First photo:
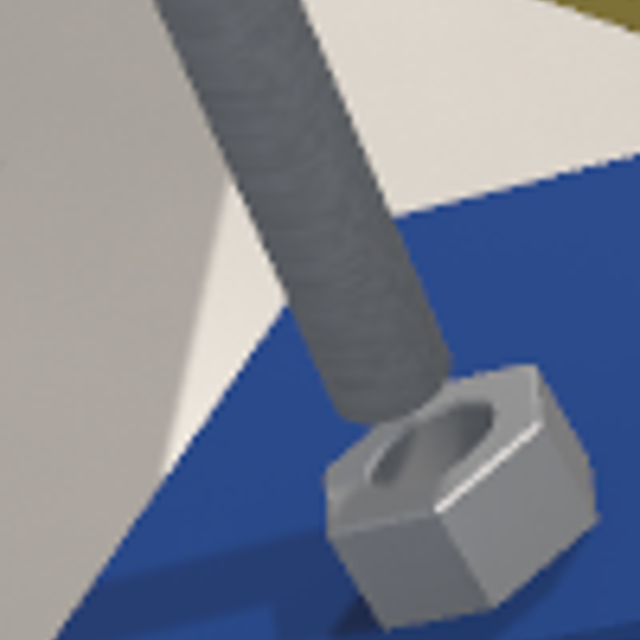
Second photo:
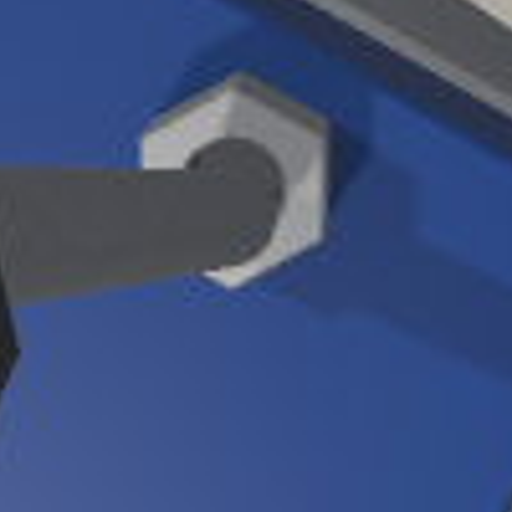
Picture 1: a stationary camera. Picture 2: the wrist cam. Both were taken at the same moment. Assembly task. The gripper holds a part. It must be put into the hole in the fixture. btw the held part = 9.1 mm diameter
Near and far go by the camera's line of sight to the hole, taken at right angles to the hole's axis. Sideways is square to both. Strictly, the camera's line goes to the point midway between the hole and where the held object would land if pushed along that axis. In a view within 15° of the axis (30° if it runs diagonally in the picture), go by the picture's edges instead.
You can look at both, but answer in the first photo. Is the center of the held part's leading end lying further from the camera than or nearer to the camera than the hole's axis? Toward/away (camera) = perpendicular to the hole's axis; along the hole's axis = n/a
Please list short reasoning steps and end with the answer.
The first photo: tip at [391, 379], hole at [429, 446]
The second photo: tip at [228, 219], hole at [232, 190]
Let g be the gap along the axis, d the offset away from the first photo's camera, and s the offset to the right in the first photo
s ≈ 0.1 mm
In the first photo it looks 5.5 mm out along the axis: 0.91 g + 0.4 d = 5.5
In the second photo it looks 2.6 mm out along the axis: 0.26 g + 0.82 d + 0.51 s = 2.6
Solving: g = 5.4 mm, d = 1.4 mm
Answer: further

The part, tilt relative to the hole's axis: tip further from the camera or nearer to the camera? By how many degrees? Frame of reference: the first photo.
further, 15°

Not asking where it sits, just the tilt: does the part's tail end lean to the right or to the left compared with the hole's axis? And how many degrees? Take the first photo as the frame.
right, 6°

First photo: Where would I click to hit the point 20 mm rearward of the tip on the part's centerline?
[299, 165]

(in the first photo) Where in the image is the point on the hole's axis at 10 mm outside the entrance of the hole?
[363, 333]

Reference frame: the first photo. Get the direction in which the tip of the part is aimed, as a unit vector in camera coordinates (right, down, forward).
[0.33, 0.55, 0.77]

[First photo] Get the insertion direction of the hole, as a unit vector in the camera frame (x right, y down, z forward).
[0.48, 0.67, 0.56]

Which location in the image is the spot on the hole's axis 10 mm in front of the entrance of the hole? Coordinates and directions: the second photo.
[221, 217]

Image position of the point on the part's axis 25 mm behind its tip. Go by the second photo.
[153, 224]

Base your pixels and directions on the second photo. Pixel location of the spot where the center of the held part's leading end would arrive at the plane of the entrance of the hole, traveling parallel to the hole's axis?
[234, 204]

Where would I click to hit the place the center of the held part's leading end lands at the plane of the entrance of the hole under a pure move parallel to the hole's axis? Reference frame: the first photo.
[426, 438]
